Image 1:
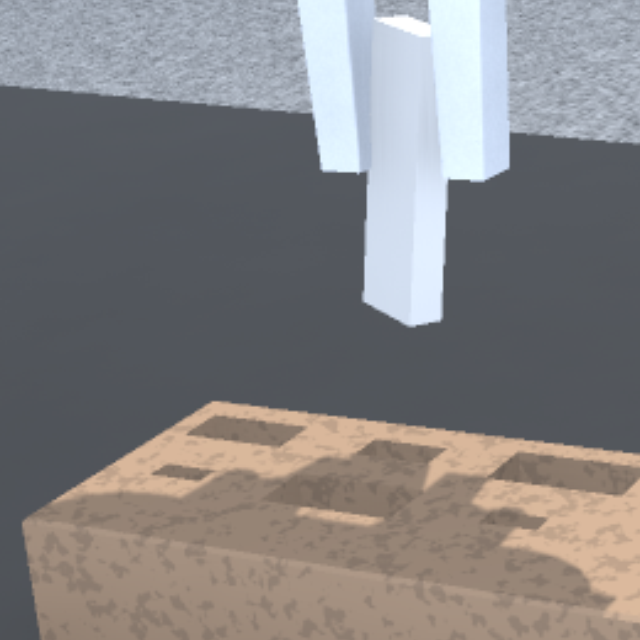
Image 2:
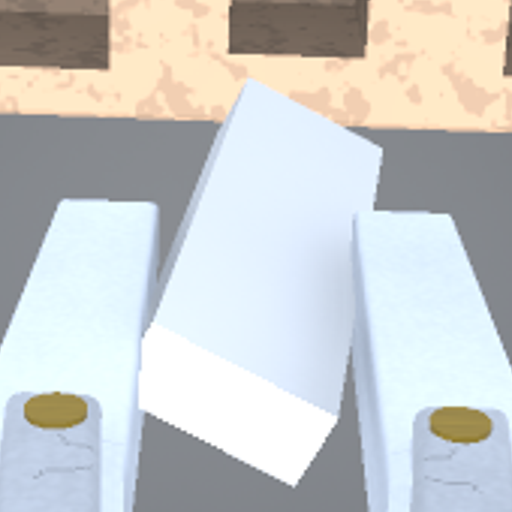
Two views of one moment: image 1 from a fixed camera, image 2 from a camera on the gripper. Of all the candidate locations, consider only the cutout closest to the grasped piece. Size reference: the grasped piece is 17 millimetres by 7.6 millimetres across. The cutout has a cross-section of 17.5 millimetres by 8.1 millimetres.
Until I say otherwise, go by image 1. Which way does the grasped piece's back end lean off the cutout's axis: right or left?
right

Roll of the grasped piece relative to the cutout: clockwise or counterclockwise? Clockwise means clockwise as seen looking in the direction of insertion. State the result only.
clockwise

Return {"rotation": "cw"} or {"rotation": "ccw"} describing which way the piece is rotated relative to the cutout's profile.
{"rotation": "cw"}

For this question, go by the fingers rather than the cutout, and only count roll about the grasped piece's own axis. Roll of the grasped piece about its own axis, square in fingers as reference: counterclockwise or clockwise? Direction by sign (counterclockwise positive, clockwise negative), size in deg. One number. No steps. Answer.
-25

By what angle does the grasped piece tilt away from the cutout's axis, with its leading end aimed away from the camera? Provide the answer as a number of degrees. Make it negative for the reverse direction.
1

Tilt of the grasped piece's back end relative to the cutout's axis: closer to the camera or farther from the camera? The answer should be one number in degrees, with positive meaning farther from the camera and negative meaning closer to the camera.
-1

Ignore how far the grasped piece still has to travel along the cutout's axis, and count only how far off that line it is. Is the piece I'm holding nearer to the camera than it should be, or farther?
It's farther than it should be.

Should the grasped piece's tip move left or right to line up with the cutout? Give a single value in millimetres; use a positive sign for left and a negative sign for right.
3.2

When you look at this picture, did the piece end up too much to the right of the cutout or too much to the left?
right
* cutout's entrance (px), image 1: x=401, y=451
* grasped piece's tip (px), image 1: x=401, y=310
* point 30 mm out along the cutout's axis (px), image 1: x=386, y=313
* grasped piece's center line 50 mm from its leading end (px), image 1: x=411, y=72
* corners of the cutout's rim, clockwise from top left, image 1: x=354, y=454, x=375, y=439, x=447, y=448, x=427, y=463
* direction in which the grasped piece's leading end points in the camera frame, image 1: [-0.06, 0.96, 0.29]
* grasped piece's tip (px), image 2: x=300, y=140
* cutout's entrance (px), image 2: x=298, y=25
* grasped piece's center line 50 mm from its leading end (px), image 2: x=240, y=351
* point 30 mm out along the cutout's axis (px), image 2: x=305, y=96
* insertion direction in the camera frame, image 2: [-0.01, -0.39, 0.92]
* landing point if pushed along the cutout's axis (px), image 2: x=294, y=67
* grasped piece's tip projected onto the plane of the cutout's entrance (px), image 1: x=415, y=441

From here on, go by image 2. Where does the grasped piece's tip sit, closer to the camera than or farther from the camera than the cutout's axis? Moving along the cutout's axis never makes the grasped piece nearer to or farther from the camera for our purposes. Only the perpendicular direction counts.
farther

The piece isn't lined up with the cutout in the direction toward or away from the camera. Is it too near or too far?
Too far
